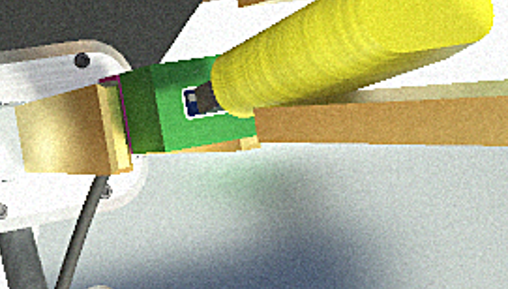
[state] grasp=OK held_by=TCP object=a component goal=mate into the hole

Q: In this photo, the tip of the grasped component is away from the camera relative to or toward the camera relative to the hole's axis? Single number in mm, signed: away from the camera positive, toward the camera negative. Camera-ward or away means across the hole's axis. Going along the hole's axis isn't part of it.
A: -3.4
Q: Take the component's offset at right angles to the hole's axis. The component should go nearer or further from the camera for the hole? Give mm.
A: Further, 3.4 mm.
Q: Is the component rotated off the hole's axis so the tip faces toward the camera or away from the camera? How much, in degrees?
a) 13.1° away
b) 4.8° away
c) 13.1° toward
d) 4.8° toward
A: b
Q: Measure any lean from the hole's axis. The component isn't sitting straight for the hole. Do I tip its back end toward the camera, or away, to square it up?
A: Away
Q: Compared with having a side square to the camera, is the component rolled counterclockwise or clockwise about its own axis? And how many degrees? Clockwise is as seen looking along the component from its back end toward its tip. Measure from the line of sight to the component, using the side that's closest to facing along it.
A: Clockwise, 14.1°
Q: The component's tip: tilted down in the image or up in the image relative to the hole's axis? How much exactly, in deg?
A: Down, 7.4°
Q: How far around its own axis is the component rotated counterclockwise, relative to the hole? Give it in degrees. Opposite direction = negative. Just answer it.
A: -1.0
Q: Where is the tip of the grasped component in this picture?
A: [229, 96]
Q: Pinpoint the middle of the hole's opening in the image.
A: [215, 98]
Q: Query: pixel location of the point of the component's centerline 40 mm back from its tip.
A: [390, 24]
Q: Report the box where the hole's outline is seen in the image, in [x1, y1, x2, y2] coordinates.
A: [182, 80, 247, 117]
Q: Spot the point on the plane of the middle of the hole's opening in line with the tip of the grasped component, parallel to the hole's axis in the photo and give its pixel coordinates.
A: [198, 101]
